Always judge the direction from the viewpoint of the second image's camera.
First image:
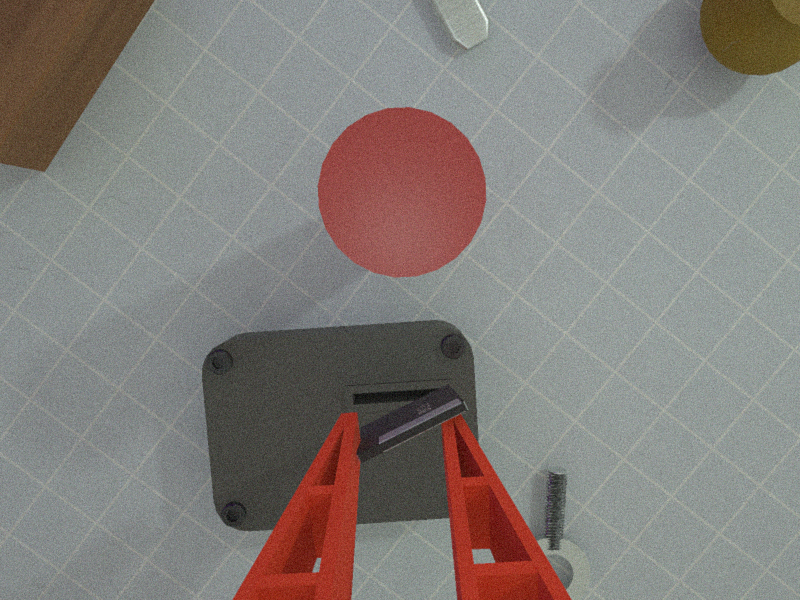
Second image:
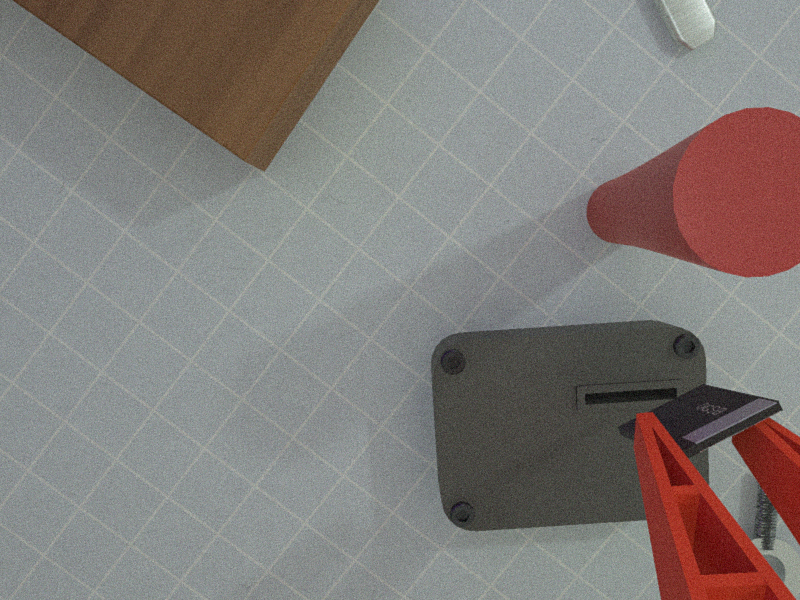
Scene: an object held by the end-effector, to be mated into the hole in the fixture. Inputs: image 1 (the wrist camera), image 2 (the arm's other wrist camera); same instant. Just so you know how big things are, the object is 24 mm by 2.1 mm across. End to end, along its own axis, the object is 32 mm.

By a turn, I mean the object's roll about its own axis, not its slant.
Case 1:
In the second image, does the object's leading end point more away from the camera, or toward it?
Away
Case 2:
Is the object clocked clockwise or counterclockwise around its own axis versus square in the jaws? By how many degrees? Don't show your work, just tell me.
Counterclockwise, 22°
